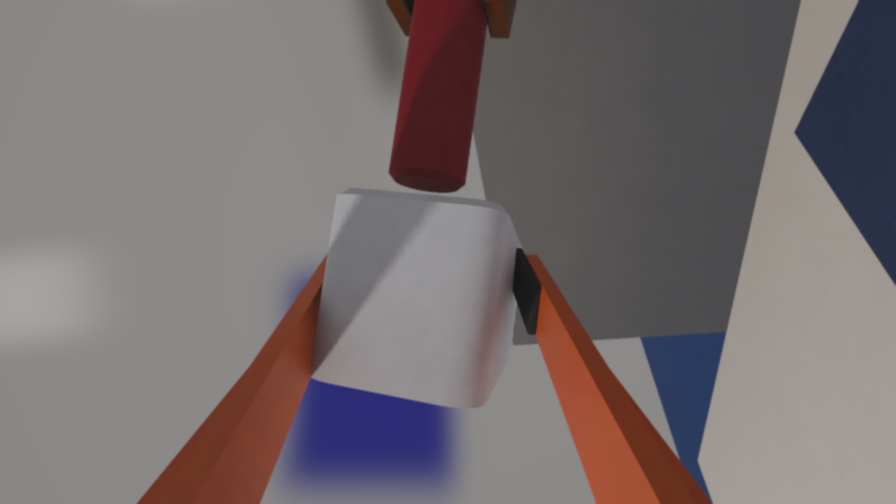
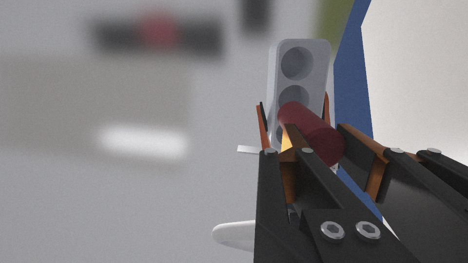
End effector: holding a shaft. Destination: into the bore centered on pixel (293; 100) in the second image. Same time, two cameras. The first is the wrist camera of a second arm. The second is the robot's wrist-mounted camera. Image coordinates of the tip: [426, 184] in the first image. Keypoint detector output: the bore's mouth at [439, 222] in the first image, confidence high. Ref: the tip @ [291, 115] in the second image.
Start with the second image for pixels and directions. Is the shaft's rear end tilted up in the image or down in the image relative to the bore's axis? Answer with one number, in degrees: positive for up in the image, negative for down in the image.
0

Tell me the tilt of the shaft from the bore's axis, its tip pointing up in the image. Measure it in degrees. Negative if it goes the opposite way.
0

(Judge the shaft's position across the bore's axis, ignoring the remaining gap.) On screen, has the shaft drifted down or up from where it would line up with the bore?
Down

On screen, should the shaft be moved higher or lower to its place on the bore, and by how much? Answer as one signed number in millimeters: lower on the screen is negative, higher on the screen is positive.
+10.3 mm
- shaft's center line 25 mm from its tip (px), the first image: [437, 109]
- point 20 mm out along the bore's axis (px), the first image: [447, 165]
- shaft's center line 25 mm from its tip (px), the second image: [299, 124]
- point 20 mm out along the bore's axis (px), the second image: [300, 105]
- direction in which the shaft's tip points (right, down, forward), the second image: [0.01, -0.34, 0.94]
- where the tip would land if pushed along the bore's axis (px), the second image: [288, 112]
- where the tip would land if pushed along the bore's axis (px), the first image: [421, 216]

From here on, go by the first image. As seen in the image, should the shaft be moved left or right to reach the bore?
Right

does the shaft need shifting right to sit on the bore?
yes
